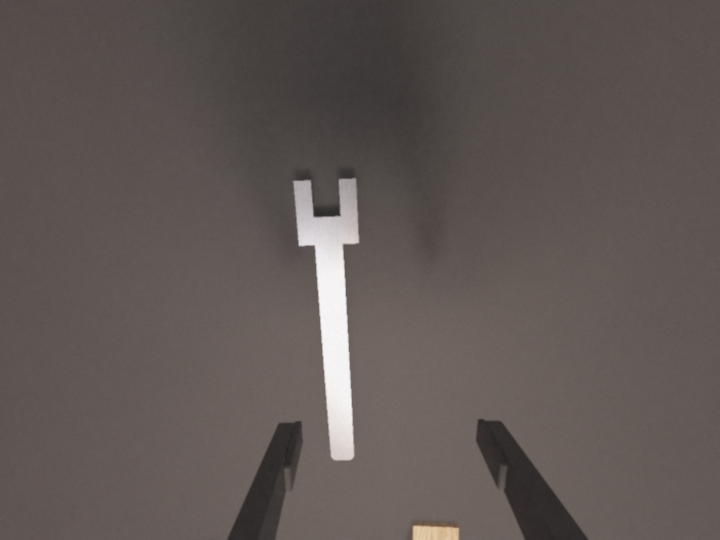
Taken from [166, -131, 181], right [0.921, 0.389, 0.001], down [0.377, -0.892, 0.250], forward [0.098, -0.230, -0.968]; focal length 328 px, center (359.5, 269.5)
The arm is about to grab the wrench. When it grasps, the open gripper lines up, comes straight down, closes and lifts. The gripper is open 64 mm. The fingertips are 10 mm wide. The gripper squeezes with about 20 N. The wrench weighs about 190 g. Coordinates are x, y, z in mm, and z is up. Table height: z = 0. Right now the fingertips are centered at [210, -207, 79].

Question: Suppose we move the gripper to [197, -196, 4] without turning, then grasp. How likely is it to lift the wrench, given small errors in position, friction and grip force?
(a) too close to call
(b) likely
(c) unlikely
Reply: b

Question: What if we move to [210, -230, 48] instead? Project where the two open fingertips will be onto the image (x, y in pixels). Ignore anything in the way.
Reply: [296, 421] and [431, 420]

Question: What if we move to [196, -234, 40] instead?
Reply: [270, 406] and [398, 405]
